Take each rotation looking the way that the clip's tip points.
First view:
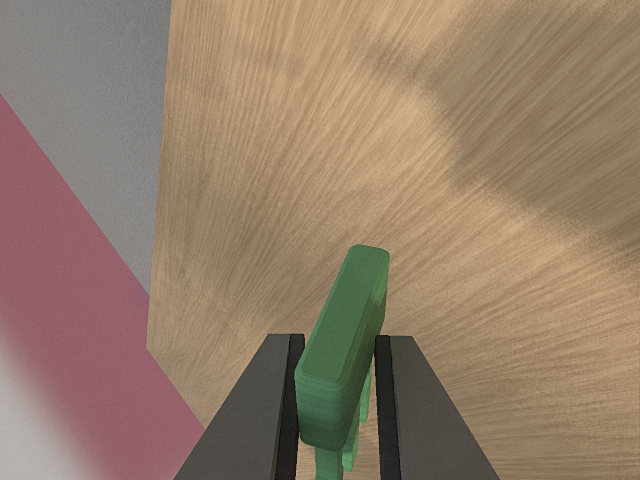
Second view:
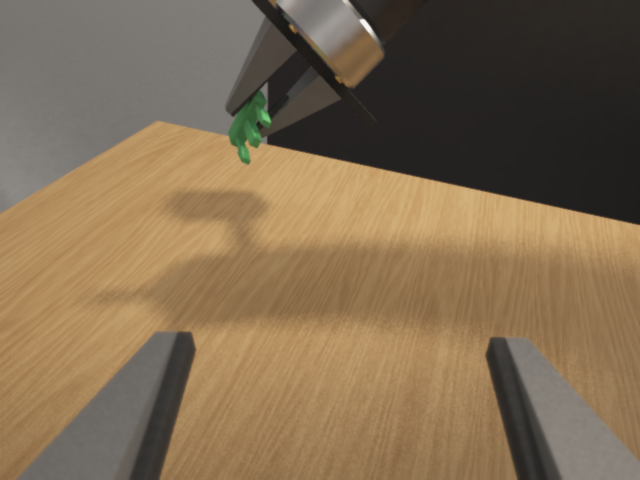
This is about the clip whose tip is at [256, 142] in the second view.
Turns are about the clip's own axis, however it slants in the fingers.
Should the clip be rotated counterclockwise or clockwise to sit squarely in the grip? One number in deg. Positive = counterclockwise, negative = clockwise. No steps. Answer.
16
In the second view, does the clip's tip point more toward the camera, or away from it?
Toward
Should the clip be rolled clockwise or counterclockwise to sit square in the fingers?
Counterclockwise
